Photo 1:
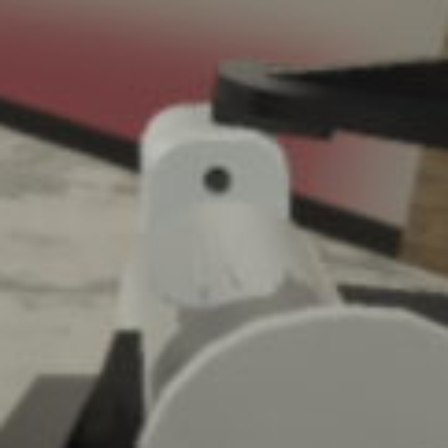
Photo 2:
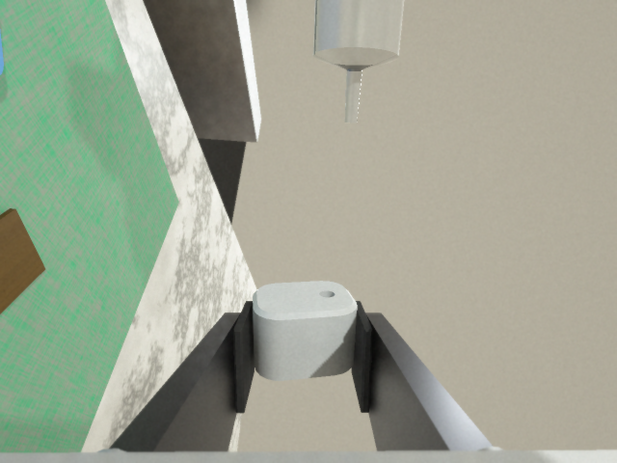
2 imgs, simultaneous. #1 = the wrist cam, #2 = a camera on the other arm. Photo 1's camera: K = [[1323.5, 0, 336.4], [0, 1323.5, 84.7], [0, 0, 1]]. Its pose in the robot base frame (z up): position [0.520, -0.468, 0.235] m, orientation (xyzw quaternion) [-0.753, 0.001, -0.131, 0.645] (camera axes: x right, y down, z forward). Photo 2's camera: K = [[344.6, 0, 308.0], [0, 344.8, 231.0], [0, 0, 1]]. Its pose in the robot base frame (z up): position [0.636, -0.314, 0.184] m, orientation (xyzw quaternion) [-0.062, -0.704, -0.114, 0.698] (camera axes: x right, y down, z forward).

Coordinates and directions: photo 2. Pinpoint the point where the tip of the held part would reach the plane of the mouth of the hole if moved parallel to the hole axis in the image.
(342, 286)

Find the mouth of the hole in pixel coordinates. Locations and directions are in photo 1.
(217, 180)

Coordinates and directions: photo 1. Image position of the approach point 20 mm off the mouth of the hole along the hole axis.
(228, 223)

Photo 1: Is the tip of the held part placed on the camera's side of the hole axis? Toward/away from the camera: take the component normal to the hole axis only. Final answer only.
Yes

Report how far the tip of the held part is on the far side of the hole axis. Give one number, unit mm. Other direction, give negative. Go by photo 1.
-6.7

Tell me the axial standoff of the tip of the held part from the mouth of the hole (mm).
46.9 mm

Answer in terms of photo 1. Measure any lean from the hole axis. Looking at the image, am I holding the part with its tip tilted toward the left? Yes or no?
Yes

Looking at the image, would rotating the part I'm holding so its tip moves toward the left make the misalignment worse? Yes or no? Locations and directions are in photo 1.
Yes

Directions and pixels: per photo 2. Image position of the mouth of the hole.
(327, 294)

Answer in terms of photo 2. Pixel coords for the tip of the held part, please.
(350, 122)

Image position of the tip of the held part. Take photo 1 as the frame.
(207, 250)

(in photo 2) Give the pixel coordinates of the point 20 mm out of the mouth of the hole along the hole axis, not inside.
(329, 225)

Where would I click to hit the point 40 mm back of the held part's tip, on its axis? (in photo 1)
(255, 402)

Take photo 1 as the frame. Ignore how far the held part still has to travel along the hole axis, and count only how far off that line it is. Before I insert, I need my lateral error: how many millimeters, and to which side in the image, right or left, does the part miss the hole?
3.2 mm, left

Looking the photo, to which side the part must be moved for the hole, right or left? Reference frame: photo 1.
Right

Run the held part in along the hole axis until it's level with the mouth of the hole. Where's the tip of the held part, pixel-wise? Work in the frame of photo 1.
(186, 143)

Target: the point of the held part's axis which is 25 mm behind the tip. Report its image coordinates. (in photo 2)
(358, 16)

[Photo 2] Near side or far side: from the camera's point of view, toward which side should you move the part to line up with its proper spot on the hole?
Near side

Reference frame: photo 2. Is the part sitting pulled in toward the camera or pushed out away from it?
Pushed out away from the camera, 5.9 mm.

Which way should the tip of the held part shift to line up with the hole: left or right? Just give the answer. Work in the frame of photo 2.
Left

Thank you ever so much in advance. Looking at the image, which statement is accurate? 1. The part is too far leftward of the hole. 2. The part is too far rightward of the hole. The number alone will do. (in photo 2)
2
